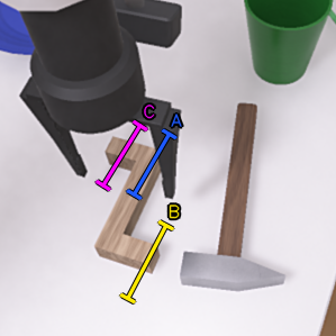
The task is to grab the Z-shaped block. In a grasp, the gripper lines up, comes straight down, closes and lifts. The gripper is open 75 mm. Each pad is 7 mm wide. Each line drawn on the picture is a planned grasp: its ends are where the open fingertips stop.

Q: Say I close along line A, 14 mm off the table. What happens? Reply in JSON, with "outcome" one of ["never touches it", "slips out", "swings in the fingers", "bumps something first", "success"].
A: {"outcome": "bumps something first"}
